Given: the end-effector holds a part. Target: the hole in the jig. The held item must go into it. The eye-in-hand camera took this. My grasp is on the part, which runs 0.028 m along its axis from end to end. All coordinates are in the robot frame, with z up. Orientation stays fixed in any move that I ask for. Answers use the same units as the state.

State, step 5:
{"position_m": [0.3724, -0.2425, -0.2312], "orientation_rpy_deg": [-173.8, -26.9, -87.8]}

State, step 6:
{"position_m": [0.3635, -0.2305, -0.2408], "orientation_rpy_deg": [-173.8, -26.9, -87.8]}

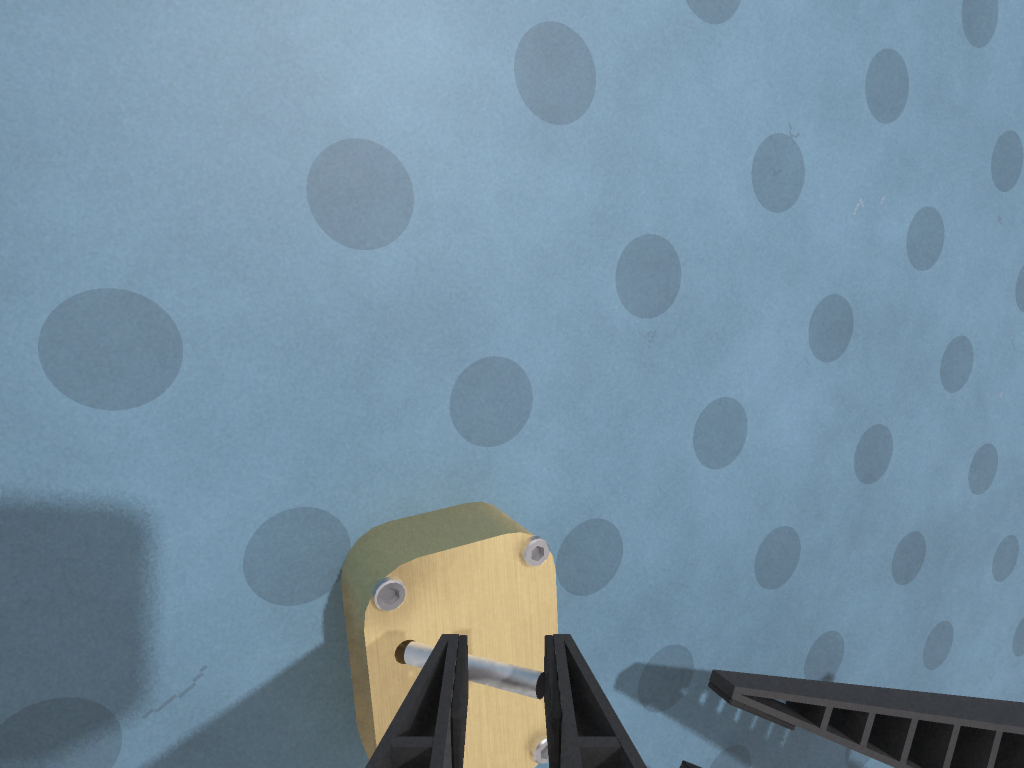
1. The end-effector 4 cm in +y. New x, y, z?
[0.3635, -0.1905, -0.2408]
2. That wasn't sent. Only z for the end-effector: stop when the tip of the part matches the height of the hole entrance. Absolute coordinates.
[0.3635, -0.2305, -0.2481]
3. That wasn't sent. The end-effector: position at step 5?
[0.3724, -0.2425, -0.2312]
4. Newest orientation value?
[-173.8, -26.9, -87.8]
